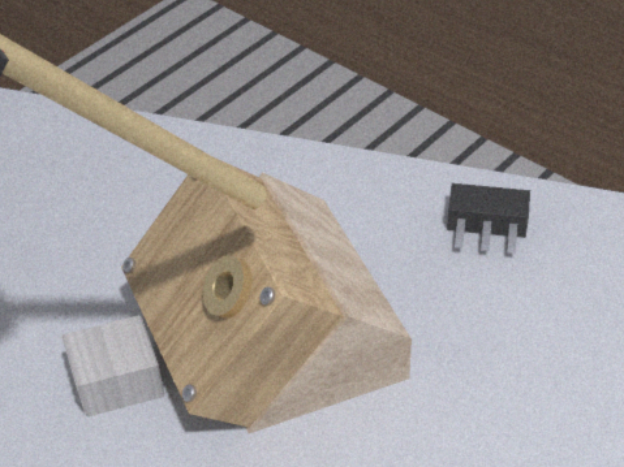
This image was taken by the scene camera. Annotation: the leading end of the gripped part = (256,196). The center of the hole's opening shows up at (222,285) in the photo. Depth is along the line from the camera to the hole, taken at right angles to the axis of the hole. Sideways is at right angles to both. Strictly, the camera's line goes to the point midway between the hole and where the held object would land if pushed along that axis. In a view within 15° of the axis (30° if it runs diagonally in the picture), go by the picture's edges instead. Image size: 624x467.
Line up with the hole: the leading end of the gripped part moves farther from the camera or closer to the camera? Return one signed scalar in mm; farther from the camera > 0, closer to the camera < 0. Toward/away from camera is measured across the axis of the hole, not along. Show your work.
Tip at (256,196), hole at (222,285)
Gap along the axis ≈ 15.2 mm
Pushed straight in, it lands at (288,210)
Its miss has a component of 36.4 px closer to the camera
Scale that way ≈ 1.72 px/mm
Offset = 36.4 / 1.72 = 21.2 mm
Answer: 21.2
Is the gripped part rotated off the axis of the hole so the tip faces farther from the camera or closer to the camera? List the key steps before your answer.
If it were straight, the gripped part would be seen about 53° from end-on
It's seen about 47° from end-on
Its rear end leans 53 - 47 = 6° closer to the camera, so its tip points farther from the camera
Answer: farther
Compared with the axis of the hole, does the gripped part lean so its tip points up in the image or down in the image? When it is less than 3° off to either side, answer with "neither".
down
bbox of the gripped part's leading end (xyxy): [246, 184, 266, 209]
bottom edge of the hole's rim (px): (217,299)
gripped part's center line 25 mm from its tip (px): (207,169)
